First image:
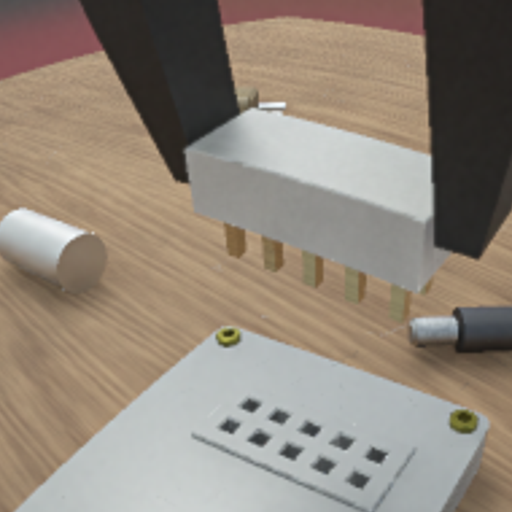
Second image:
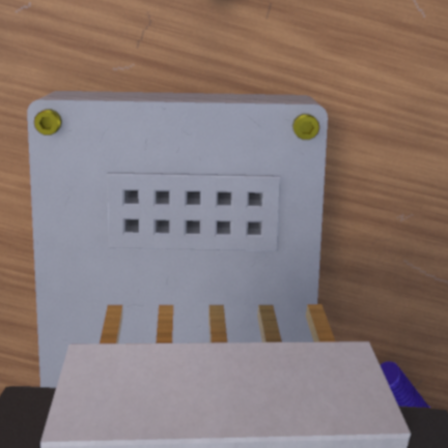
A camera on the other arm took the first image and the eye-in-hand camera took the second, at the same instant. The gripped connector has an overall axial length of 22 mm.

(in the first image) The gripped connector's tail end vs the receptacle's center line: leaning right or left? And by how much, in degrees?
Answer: 1.0 degrees left
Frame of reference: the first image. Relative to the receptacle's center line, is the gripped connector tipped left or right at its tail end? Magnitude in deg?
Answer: 1.0 degrees left
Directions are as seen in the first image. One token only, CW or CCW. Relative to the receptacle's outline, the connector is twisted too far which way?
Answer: CW
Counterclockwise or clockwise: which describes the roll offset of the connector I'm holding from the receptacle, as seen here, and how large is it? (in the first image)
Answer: Clockwise, 2.0°.
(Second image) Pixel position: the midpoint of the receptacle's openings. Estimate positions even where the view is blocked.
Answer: (193, 213)
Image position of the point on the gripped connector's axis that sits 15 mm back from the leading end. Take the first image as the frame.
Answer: (326, 194)
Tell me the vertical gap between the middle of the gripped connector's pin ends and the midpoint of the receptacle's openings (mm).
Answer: 42.3
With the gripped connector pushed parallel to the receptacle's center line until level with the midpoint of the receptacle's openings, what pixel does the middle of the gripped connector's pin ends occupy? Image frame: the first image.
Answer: (325, 447)
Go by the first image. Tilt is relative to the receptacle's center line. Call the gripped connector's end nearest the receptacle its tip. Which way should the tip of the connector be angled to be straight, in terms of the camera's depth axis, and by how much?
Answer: Toward the camera, 9.3°
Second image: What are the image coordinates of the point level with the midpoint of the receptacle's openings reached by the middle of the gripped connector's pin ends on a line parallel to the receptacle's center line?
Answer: (215, 212)
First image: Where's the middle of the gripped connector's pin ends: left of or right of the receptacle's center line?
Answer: Right
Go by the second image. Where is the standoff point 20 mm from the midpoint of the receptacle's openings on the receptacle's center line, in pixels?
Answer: (188, 256)
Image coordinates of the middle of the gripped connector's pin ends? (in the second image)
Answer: (214, 330)
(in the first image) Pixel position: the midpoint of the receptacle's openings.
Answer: (301, 439)
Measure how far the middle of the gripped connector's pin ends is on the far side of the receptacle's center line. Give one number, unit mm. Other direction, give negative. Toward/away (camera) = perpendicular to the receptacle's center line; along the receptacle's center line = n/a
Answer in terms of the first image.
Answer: -2.6
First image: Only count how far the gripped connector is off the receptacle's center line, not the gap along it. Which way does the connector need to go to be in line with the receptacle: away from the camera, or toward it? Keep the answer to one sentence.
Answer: It needs to go away from the camera.
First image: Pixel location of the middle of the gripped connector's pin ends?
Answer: (326, 269)
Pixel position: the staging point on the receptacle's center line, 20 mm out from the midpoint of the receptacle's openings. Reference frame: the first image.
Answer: (298, 364)
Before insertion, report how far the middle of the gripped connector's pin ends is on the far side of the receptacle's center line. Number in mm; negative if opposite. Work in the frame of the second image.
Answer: -0.8
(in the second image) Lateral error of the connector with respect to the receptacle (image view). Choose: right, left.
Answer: Right
